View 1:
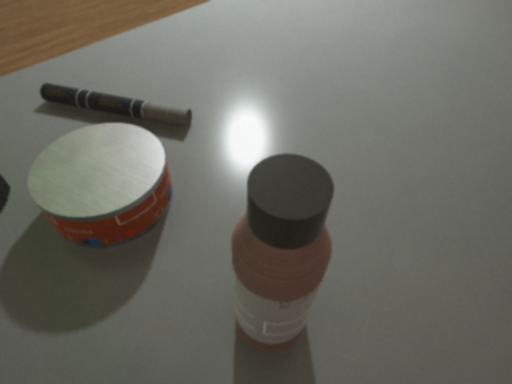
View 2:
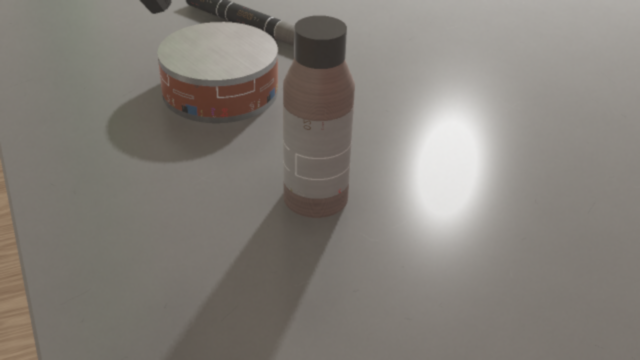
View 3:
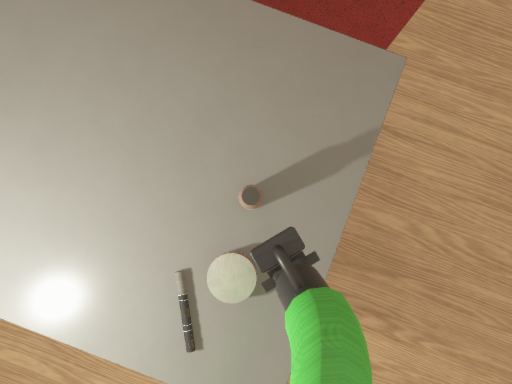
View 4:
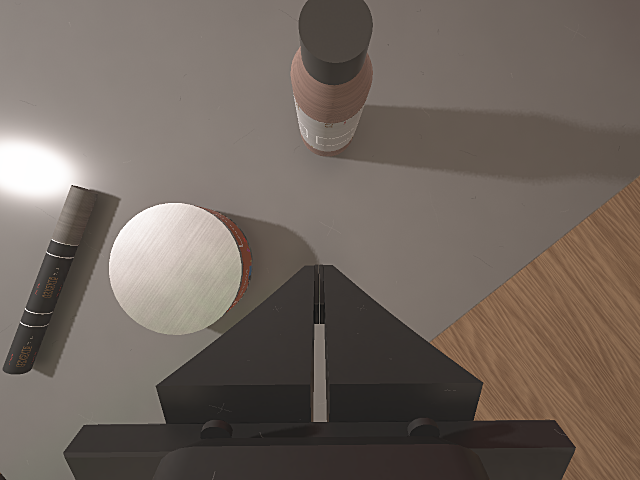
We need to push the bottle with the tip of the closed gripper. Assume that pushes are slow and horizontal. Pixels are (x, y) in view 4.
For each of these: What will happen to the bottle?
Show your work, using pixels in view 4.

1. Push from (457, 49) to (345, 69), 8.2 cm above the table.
Center of mass: (329, 99)
The push is 8.2 cm up, and the edge of the base is 2.0 cm past the center of mass.
Tipping takes table friction over about 0.2, and most tables have more.
Answer: It starts to tip over.
